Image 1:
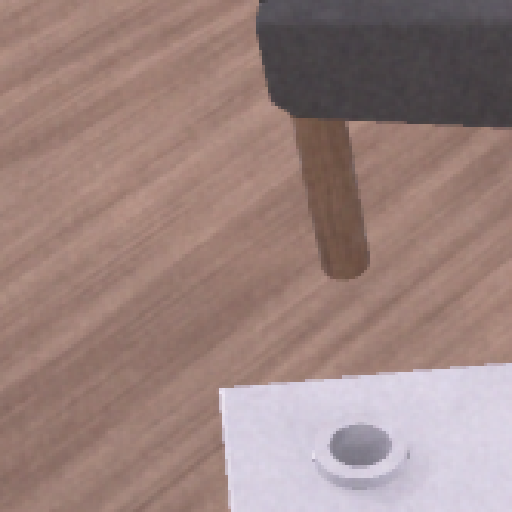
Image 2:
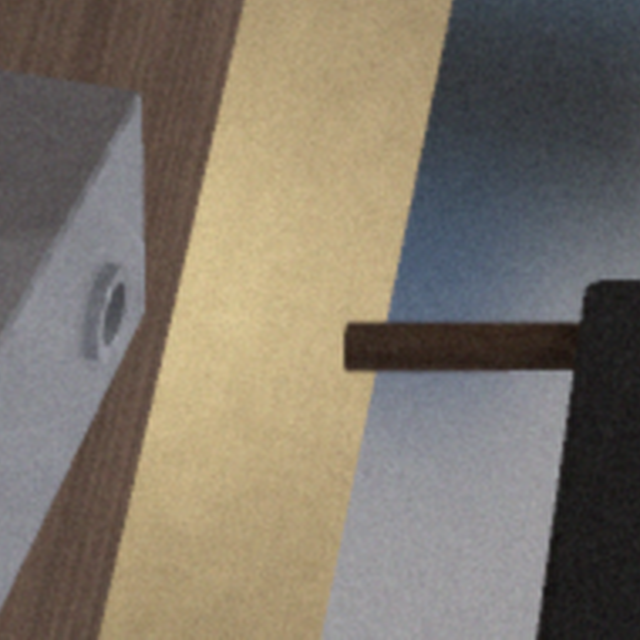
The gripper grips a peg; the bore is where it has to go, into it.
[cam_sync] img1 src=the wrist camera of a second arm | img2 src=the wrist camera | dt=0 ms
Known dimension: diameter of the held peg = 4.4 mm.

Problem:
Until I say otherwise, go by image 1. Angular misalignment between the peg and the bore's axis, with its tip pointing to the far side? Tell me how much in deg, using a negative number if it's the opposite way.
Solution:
7

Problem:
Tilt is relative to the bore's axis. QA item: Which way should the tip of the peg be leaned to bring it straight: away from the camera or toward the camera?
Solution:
The tip should be leaned 7° toward the camera.

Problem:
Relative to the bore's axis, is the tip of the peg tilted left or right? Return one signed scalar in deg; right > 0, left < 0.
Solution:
6
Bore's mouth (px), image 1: (360, 445)
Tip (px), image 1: (345, 261)
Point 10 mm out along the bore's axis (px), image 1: (357, 363)
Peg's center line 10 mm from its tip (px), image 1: (329, 175)
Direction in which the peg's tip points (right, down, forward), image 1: [0.09, 0.54, 0.84]
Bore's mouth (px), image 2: (114, 313)
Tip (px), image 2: (346, 346)
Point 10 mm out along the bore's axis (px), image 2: (221, 331)
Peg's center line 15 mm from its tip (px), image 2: (510, 346)
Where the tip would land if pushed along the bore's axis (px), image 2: (116, 308)
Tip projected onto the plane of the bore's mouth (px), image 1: (353, 446)
